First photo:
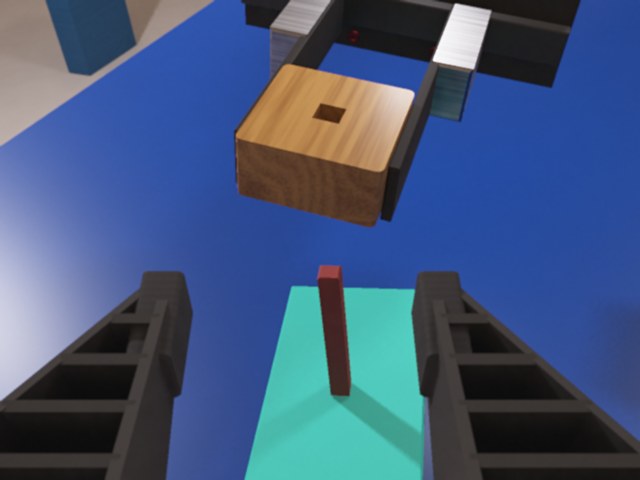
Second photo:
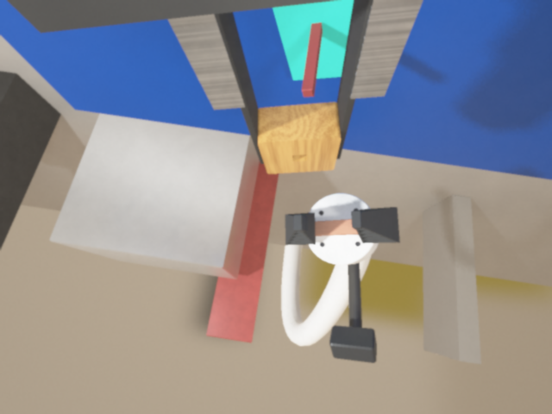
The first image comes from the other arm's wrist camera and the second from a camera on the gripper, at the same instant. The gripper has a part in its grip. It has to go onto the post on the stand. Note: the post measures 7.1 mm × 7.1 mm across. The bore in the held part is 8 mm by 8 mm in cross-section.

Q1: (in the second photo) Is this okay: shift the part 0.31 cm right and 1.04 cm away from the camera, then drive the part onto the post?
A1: Not yet. Swing the part's back end 10° left and 3° towards the camera, pivoting on its leading end. Roll it 10° counterclockwise, as seen from its back end. Then make that move, and push it straight on.

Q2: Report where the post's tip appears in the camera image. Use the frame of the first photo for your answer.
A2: (329, 271)

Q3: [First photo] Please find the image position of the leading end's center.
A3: (325, 169)

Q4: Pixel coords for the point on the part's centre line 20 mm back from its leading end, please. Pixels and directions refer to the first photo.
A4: (329, 114)

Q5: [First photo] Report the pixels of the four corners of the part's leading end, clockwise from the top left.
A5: (283, 117), (405, 146), (374, 229), (235, 194)

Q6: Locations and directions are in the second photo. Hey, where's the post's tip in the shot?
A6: (307, 93)

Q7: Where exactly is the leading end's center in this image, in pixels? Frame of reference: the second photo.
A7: (298, 126)

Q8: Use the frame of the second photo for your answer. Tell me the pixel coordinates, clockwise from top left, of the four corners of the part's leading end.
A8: (257, 107), (338, 101), (331, 140), (267, 145)

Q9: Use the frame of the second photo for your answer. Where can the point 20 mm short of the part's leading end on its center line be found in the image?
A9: (299, 157)

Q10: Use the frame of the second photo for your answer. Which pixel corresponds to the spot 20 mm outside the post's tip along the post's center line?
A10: (304, 119)

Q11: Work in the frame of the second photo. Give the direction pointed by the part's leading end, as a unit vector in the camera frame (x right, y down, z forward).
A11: [-0.02, -0.96, 0.27]

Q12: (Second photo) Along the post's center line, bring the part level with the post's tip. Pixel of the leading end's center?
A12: (304, 81)

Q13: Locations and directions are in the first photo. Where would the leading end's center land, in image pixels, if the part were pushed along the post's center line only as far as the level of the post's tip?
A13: (332, 250)

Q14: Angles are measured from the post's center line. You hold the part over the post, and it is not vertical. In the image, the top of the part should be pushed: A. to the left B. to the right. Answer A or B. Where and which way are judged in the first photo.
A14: A
